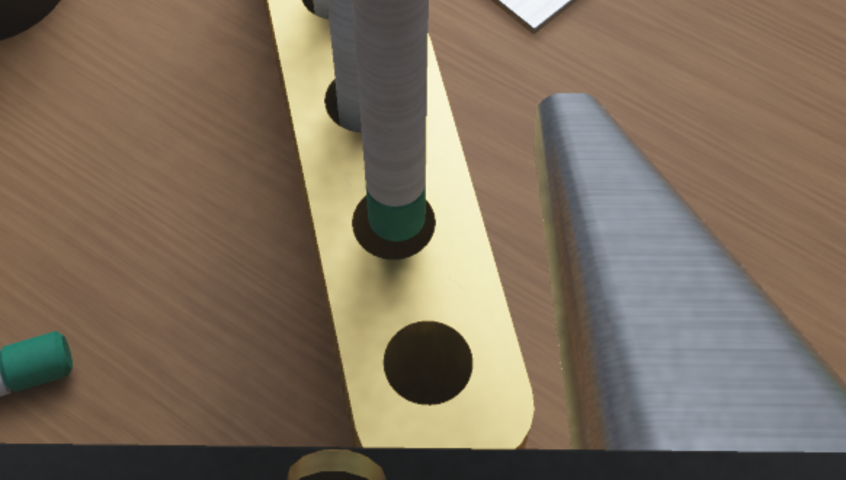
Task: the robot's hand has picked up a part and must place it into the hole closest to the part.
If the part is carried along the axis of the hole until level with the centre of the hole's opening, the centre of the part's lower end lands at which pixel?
[397, 226]
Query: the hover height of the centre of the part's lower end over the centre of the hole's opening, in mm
2.3 mm
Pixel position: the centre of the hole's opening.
[393, 222]
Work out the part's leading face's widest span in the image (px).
43 px
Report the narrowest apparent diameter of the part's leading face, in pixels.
37 px
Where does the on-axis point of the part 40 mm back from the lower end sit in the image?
[391, 45]
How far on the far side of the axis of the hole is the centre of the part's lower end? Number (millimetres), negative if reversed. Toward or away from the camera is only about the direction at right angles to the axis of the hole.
-0.8
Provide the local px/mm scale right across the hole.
7.1
